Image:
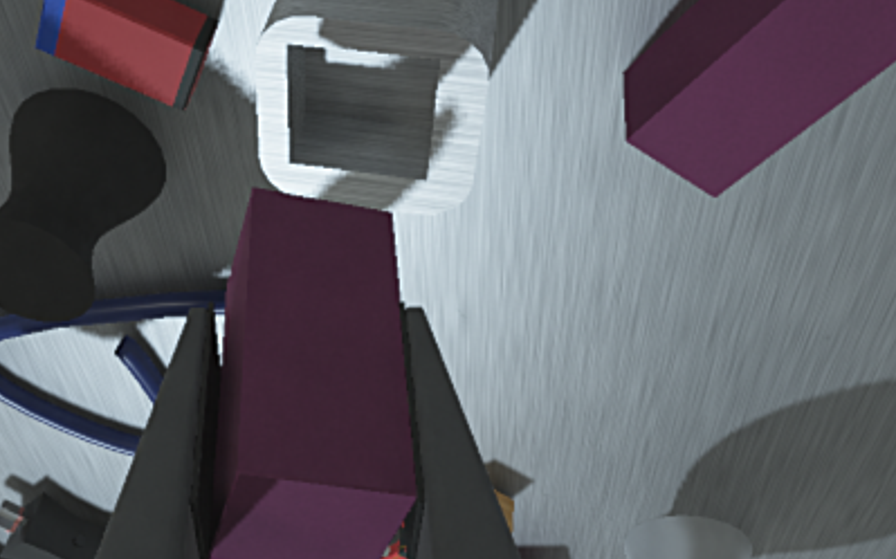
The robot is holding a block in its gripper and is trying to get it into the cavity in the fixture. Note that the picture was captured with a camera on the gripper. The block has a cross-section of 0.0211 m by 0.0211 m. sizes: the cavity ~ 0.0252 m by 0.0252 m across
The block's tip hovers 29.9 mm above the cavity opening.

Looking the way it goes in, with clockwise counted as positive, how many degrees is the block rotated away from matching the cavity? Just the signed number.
+14
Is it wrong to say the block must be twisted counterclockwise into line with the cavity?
No
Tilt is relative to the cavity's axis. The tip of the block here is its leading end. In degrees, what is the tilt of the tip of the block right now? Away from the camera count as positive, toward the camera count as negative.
+3°
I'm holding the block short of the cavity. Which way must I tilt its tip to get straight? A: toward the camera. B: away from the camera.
A
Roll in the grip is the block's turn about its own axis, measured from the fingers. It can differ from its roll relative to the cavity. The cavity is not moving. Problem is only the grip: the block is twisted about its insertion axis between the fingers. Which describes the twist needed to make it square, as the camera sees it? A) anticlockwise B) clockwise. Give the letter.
A
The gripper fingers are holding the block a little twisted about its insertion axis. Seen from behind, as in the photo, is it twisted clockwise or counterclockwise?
Clockwise
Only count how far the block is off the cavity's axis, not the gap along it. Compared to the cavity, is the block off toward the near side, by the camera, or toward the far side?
Toward the far side, 4.3 mm.
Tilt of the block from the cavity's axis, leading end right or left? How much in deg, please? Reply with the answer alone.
left, 11°
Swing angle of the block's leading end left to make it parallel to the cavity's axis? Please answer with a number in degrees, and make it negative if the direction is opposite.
-11
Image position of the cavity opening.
(359, 115)
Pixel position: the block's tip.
(306, 248)
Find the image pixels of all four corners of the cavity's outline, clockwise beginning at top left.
(286, 43), (440, 59), (426, 180), (288, 163)
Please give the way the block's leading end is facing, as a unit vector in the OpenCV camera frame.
[0.00, -0.72, 0.69]
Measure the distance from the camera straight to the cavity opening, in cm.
16.8 cm
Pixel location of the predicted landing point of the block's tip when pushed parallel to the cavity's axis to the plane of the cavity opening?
(339, 130)
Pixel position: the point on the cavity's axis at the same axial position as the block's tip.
(328, 234)
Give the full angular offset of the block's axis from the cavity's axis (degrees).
11°
